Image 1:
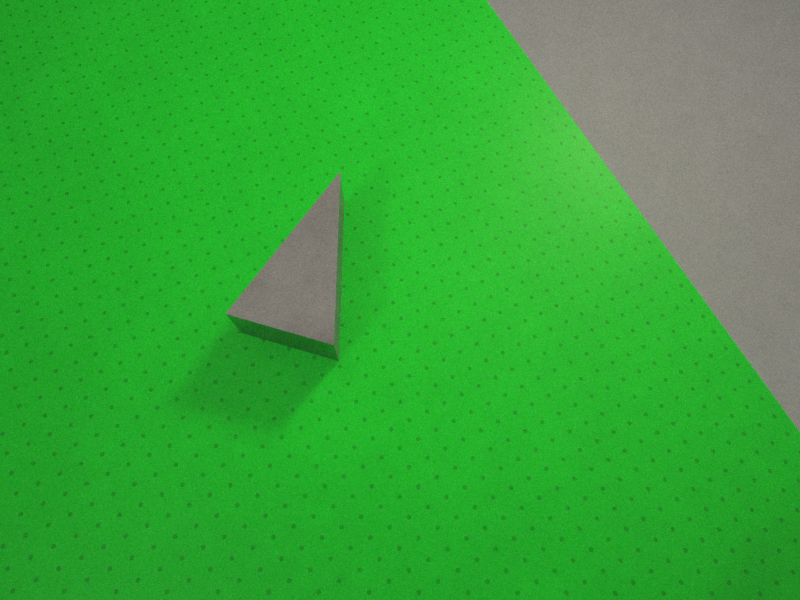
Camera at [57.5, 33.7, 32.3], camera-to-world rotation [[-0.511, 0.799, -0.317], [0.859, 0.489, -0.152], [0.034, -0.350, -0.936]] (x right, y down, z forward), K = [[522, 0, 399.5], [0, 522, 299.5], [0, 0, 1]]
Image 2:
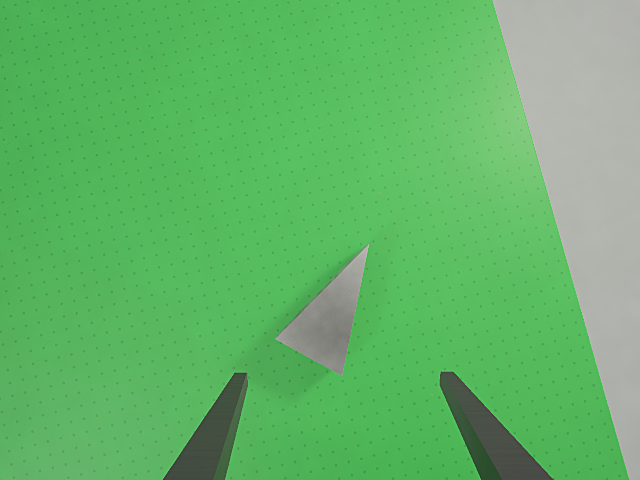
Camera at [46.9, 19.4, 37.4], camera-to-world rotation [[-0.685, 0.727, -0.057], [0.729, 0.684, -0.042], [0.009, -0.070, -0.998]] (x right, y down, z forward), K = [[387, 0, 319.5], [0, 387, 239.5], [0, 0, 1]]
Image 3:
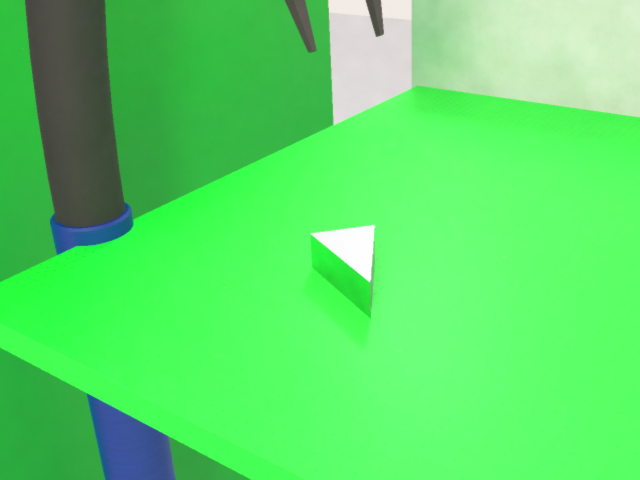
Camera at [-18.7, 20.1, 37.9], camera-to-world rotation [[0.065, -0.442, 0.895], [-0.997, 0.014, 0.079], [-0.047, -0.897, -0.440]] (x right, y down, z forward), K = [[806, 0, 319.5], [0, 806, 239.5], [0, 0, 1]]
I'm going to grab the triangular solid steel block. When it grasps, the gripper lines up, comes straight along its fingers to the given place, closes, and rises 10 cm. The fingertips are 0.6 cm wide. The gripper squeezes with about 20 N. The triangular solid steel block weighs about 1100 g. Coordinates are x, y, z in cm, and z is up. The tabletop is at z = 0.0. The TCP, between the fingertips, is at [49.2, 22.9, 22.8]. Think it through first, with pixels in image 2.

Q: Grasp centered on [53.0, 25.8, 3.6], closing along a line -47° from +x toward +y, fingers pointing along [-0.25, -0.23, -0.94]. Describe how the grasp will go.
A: Open fingertips: [280, 370] and [363, 370]
Their height above the table: 3.6 cm
Way in: clear.
The fingers overlap it by 0.3 cm from their tips.
They meet a corner or a slope.
That's too steep for friction to hold.
Answer: It slips out of the fingers as they lift.
